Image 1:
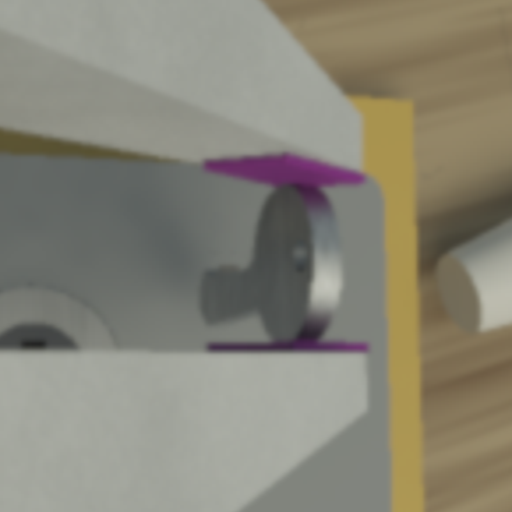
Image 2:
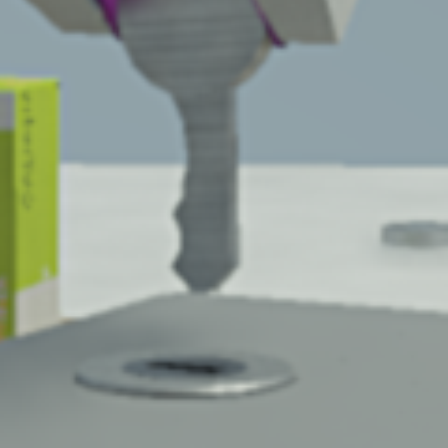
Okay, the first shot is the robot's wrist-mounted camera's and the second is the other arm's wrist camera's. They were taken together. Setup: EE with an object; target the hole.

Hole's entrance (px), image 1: (33, 372)
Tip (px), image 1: (207, 300)
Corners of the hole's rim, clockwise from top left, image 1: (20, 340), (45, 340), (46, 405), (22, 405)
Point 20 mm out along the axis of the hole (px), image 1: (58, 370)
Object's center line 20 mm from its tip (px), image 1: (256, 280)
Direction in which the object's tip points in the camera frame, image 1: [-0.51, 0.11, 0.85]
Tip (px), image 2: (204, 291)
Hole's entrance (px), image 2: (184, 367)
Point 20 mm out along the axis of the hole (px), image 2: (186, 191)
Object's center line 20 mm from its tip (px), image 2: (201, 125)
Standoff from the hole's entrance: 4.6 mm
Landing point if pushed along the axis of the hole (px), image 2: (204, 328)
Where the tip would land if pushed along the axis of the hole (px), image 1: (199, 302)
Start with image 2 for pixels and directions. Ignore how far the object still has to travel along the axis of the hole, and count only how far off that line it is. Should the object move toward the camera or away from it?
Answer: toward
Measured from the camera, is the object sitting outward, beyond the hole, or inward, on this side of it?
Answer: Outward
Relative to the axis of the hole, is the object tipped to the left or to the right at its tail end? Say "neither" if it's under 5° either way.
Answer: neither
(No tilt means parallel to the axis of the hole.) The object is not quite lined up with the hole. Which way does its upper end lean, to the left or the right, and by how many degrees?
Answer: To the left, 2.1°
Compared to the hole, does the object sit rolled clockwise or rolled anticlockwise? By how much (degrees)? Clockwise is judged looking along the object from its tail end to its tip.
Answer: 0.0°
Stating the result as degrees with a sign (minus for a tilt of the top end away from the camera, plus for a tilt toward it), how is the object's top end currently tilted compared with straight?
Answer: -5.1°
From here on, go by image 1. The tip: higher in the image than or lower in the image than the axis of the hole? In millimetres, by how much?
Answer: 11.0 mm higher
